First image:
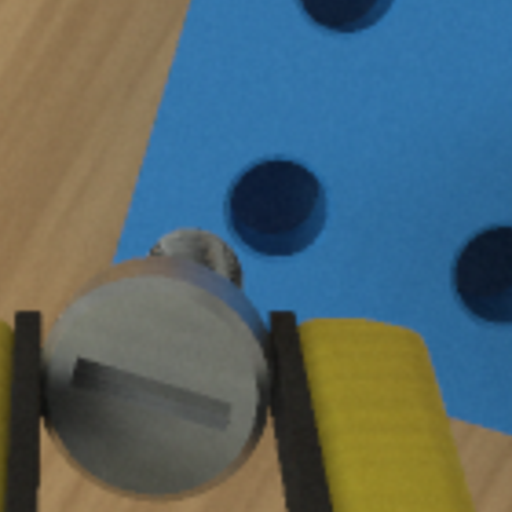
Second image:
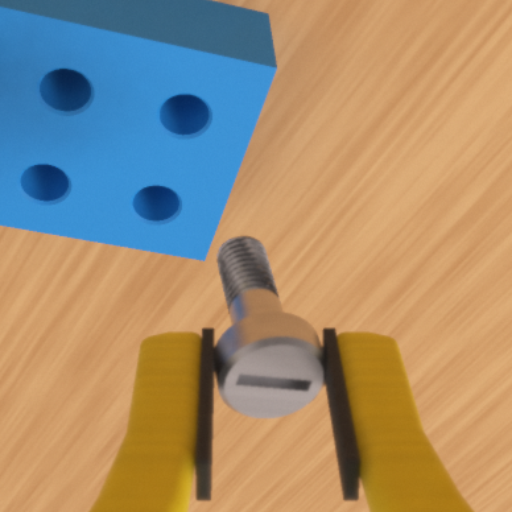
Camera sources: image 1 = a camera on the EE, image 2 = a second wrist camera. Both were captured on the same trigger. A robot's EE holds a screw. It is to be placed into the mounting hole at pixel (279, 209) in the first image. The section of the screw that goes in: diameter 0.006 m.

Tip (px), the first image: (193, 276)
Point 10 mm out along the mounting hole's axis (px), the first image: (285, 229)
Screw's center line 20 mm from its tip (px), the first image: (154, 383)
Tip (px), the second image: (240, 254)
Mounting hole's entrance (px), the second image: (184, 116)
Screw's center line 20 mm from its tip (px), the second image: (271, 371)
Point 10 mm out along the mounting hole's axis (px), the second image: (186, 161)
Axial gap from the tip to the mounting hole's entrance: 28.4 mm
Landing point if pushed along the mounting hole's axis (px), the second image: (228, 113)
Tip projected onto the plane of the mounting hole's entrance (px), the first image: (192, 211)

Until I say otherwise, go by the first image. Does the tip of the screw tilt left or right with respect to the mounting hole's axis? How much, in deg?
Right, 5°

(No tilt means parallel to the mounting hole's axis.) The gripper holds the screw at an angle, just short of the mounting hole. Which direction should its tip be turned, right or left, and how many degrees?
Left, 5 degrees

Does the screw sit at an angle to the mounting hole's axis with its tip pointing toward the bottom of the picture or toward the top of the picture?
Up

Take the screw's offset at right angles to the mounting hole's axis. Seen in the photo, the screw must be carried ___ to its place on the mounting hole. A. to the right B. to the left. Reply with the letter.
A

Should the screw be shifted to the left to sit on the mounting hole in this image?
No
